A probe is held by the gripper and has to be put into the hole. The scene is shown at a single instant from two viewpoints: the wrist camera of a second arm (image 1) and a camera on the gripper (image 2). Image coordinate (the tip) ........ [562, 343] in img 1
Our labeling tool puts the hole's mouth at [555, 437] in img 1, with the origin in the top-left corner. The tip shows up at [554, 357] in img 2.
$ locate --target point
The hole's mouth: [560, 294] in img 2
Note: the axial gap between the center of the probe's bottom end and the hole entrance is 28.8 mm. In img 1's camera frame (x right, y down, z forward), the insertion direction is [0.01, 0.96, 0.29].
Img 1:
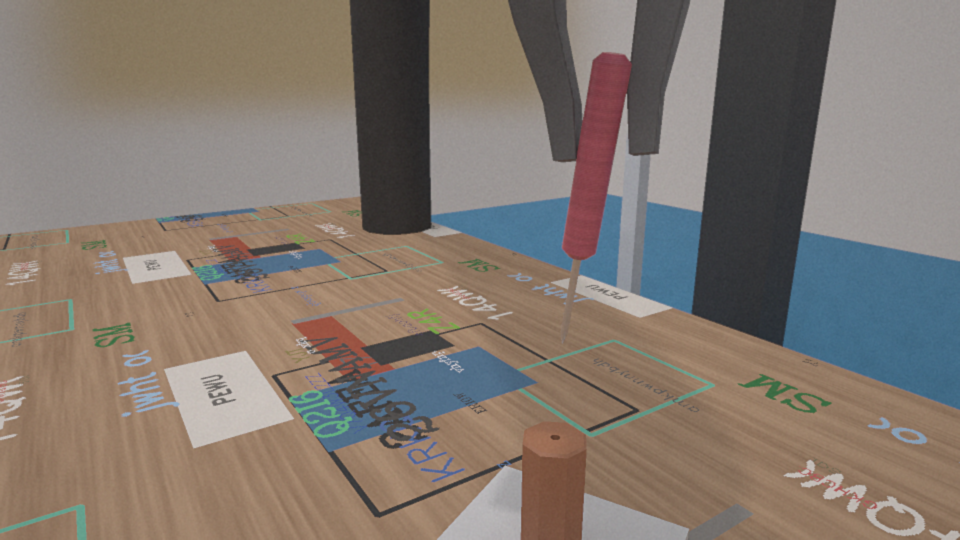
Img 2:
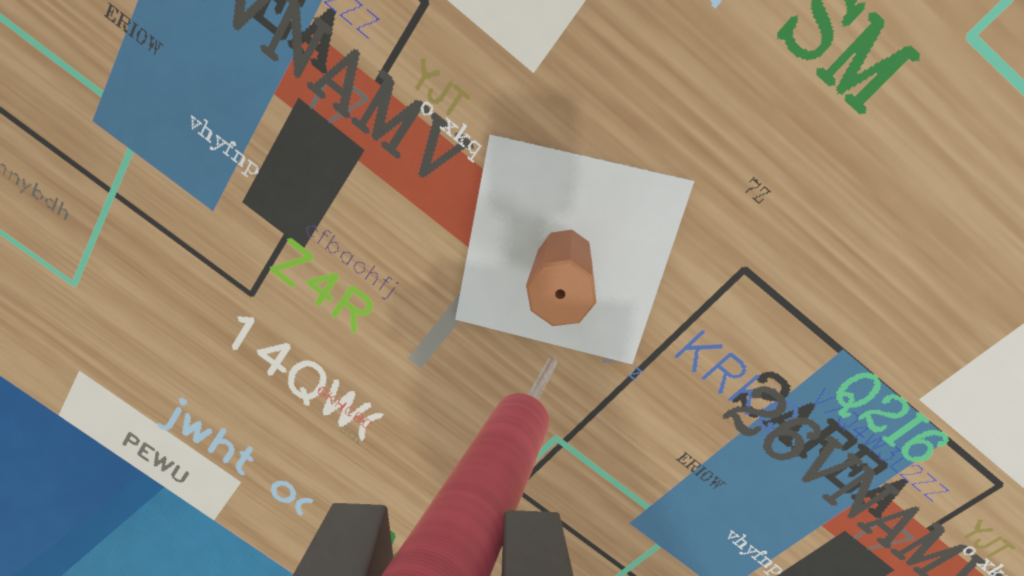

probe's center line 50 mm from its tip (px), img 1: [591, 181]
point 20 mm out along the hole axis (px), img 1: [557, 377]
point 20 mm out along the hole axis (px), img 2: [557, 321]
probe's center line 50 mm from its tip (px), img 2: [483, 491]
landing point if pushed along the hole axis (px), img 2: [559, 311]
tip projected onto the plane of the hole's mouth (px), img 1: [558, 428]
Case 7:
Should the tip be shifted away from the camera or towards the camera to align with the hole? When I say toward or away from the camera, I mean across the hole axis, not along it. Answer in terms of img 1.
towards
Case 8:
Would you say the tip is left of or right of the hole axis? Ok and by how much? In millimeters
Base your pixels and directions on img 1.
right, 1.0 mm
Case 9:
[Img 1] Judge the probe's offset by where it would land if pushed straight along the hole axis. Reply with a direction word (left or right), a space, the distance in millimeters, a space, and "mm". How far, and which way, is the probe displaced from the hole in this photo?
right 1.0 mm
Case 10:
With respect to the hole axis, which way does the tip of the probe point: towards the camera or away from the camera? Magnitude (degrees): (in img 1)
away, 7°
